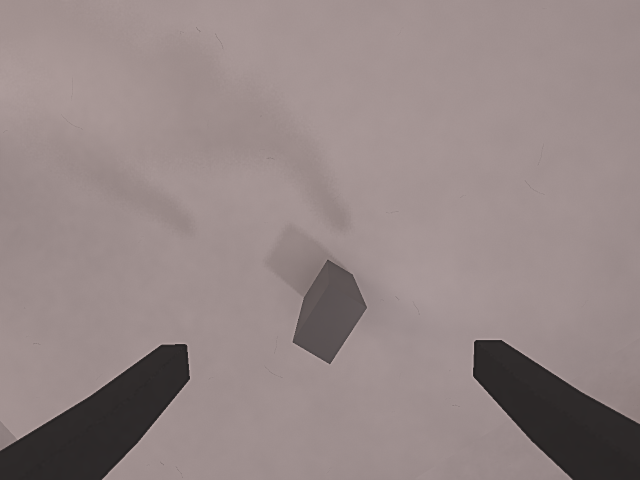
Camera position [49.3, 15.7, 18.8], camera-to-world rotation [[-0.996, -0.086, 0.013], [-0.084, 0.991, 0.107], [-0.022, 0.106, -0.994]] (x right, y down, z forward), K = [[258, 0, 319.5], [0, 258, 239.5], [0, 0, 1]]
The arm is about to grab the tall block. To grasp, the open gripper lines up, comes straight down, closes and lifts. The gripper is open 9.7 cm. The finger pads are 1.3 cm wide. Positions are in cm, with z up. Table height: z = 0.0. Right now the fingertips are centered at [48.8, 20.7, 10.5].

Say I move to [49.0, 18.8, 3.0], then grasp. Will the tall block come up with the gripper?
No.

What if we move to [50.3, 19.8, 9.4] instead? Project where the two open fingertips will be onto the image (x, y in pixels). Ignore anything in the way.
[165, 320] and [419, 316]

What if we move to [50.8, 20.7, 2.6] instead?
[222, 289] and [371, 286]
